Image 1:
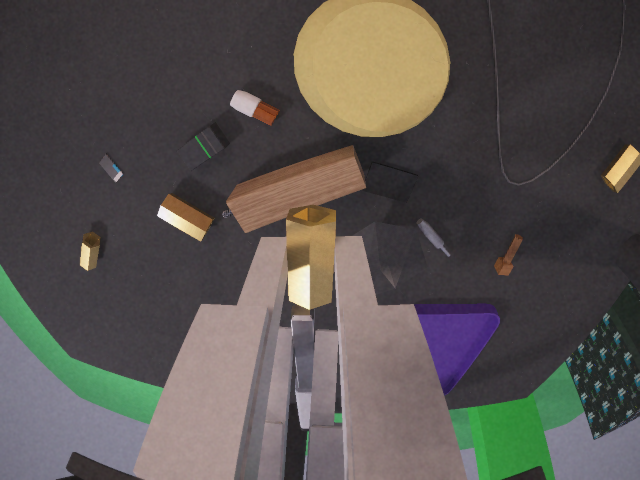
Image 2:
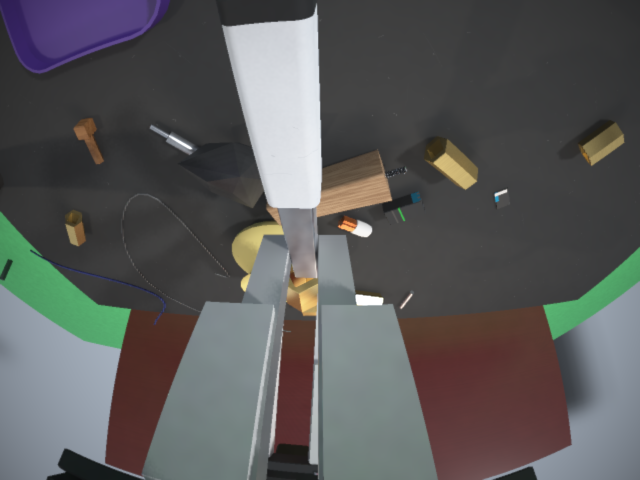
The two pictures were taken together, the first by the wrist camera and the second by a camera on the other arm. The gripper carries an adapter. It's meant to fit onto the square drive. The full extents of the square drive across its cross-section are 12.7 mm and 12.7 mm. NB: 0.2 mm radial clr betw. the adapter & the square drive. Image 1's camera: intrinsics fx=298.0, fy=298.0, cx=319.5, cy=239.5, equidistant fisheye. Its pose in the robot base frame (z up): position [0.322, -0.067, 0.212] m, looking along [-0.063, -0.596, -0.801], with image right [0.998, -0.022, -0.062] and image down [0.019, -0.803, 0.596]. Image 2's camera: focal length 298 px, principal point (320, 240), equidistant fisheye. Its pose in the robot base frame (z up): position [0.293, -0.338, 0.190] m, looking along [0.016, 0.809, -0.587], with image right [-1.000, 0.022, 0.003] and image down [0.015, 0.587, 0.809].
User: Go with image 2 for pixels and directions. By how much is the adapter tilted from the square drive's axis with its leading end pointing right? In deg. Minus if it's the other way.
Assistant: +2
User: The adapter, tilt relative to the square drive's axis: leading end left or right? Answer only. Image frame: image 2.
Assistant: right
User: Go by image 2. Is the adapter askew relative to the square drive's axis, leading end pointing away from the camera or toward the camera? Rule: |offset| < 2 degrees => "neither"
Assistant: neither
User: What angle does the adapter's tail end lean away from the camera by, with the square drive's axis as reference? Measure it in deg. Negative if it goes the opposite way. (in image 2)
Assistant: +1
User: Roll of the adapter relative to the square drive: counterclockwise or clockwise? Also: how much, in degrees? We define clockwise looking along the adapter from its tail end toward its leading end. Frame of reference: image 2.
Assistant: 32 degrees clockwise
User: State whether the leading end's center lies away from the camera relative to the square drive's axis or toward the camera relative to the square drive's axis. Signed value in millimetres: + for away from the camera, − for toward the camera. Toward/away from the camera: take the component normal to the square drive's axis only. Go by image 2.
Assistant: +2.2
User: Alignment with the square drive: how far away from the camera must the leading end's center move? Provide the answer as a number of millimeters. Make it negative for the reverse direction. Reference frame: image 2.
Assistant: -2.2
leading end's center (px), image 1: (310, 294)
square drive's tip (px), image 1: (302, 310)
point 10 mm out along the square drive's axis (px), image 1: (301, 296)
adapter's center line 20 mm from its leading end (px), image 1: (311, 263)
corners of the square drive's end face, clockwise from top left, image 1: (293, 304), (312, 304), (311, 316), (292, 316)
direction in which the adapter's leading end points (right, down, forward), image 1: [-0.02, 0.88, 0.47]
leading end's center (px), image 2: (300, 273)
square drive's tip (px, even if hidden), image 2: (307, 268)
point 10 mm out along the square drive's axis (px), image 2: (308, 275)
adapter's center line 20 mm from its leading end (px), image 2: (301, 284)
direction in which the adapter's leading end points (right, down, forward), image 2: [0.02, -0.46, -0.89]
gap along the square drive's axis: 10.6 mm
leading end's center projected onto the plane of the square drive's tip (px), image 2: (298, 266)
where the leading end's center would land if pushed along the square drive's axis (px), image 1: (311, 309)
